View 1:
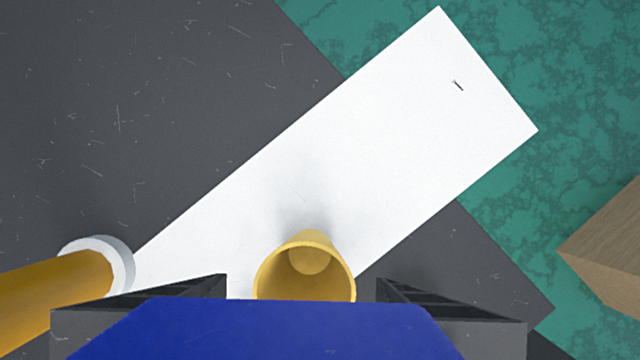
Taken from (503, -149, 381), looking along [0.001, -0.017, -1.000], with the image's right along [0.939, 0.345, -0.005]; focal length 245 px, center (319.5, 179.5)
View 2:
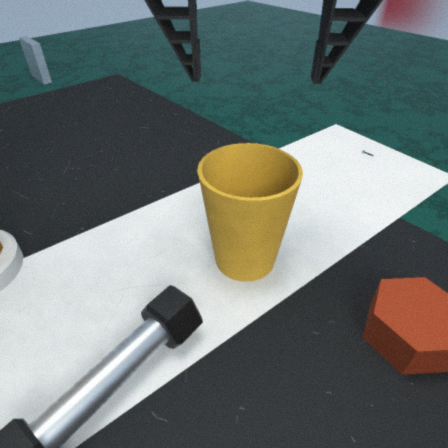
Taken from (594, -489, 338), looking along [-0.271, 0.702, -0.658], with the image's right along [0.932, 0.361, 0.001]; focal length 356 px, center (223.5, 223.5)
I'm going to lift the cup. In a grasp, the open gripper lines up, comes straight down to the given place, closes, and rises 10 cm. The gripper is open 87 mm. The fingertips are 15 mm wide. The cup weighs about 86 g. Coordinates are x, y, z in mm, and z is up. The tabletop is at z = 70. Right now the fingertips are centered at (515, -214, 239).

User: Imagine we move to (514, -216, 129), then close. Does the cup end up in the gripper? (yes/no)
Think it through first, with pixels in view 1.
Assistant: Open fingertips: (266, 238) and (350, 241)
Their height above the table: 59 mm
Way in: clear.
The fingers overlap it by 49 mm from their tips.
Width at the pads: 75 mm
Once gripped, the pads press on it about 20° from head-on.
Weight: about 86 g
Center of mass: (307, 267), 33 mm horizontally from the middle of where it's gripped
The pads can hold that.
Answer: yes

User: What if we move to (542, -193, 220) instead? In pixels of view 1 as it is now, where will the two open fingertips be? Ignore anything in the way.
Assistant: (287, 257) and (418, 260)

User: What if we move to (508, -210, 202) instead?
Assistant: (240, 254) and (358, 257)

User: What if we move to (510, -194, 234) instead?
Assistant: (235, 247) and (378, 251)

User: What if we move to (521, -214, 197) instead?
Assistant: (256, 263) and (371, 266)
